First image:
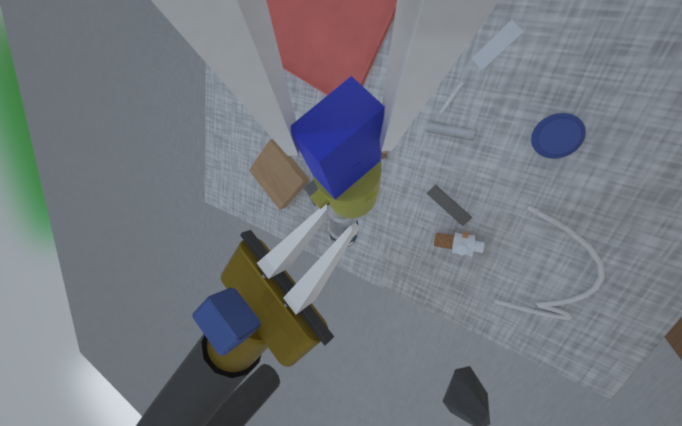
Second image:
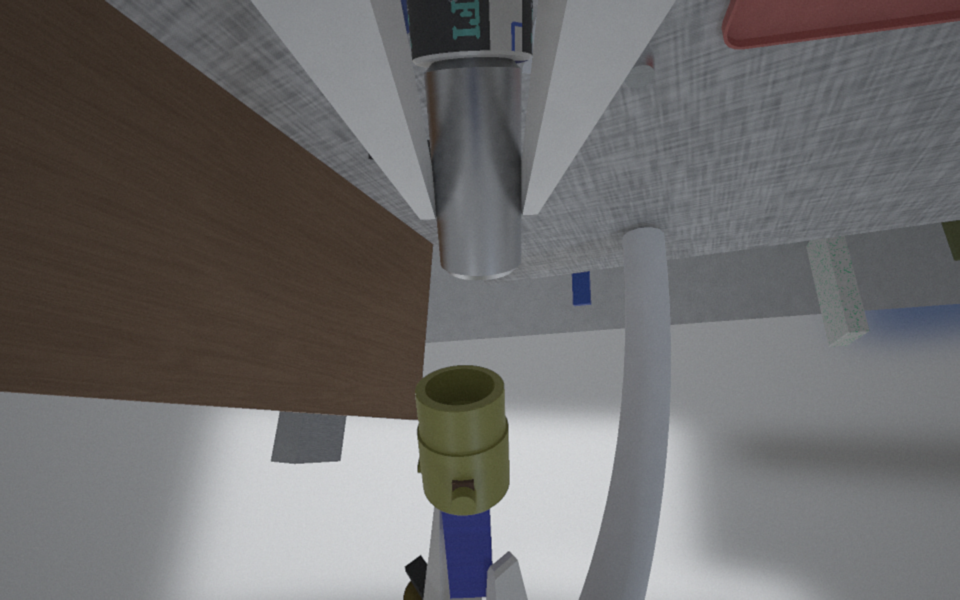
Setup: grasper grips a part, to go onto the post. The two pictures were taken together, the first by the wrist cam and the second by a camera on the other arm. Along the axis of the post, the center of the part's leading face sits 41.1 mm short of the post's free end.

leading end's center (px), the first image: (352, 193)
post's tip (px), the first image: (342, 207)
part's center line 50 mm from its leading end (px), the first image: (344, 157)
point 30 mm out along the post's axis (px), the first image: (341, 191)
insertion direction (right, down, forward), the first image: [0.02, 0.30, 0.96]
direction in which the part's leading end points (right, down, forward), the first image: [0.10, 0.23, 0.97]
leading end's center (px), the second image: (459, 385)
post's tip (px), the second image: (481, 267)
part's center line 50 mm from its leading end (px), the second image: (468, 504)
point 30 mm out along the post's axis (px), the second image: (484, 357)
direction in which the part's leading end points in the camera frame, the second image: [-0.05, -0.94, -0.33]
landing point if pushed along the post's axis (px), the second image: (450, 267)
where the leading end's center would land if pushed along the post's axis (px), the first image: (351, 214)

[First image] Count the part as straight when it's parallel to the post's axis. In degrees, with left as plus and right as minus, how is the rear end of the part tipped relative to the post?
+5°

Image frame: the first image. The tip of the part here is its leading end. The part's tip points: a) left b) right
b

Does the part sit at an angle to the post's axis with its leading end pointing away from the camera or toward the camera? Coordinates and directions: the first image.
away

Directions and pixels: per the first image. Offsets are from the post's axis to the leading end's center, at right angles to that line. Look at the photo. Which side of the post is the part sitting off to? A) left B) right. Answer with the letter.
B

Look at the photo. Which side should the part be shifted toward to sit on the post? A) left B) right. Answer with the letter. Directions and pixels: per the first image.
A

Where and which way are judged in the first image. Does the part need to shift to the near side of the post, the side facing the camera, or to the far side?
far

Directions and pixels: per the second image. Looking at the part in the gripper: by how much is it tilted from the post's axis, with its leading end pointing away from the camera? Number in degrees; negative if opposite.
+6

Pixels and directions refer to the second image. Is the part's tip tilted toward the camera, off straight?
No.
